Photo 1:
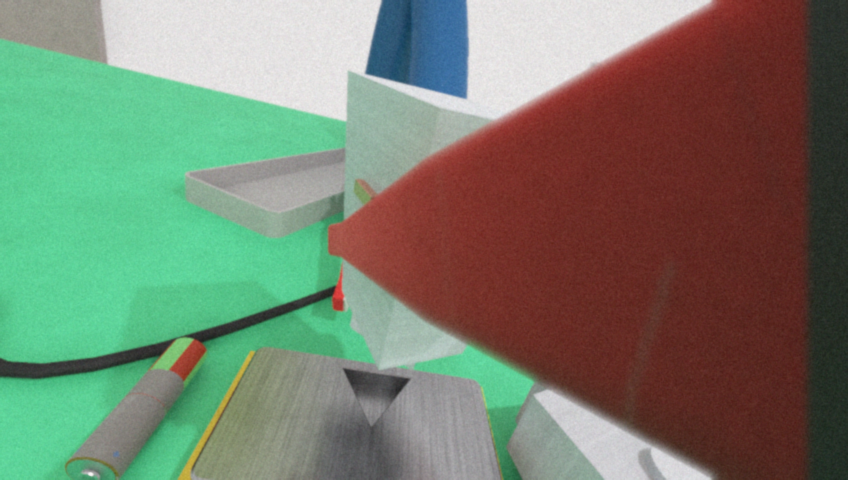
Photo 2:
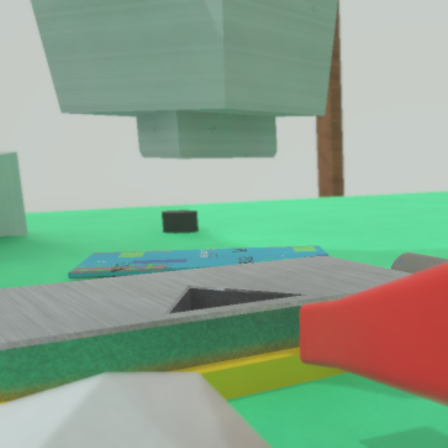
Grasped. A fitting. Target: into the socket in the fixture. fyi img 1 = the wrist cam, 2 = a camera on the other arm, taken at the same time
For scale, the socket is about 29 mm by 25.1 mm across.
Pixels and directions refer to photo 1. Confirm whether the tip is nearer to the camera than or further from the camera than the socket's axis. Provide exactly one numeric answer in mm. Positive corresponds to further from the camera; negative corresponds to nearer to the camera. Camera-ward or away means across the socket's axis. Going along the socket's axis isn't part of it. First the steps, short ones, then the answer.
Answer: Photo 1: tip at [393, 338], socket at [375, 388]
Photo 2: tip at [200, 157], socket at [220, 297]
Let g be the gap along the axis, d the offset away from photo 1's camera, and s the offset to the right in photo 1
s ≈ 1.7 mm
In photo 1 it looks 17.8 mm out along the axis: 0.67 g + 0.74 d - 0.01 s = 17.8
In photo 2 it looks 27.9 mm out along the axis: 0.98 g - 0.18 d - 0.05 s = 27.9
Solving: g = 28.3 mm, d = -1.5 mm
=> -1.5
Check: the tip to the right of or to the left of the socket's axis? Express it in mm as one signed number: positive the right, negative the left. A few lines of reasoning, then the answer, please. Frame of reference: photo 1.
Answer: Tip at [393, 338], socket at [375, 388]
Gap along the axis ≈ 28.2 mm
Pushed straight in, it lands at [379, 392]
Its miss has a component of 4.3 px to the right
Scale that way ≈ 2.51 px/mm
Offset = 4.3 / 2.51 = 1.7 mm
=> 1.7
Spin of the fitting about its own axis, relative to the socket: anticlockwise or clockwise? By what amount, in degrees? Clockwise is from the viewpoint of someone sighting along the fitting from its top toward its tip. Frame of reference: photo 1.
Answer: Anticlockwise, 25 degrees
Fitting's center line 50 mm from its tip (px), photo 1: [427, 213]
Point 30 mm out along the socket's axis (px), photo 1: [390, 330]
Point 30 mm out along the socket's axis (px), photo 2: [210, 148]
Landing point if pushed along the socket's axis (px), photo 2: [210, 296]
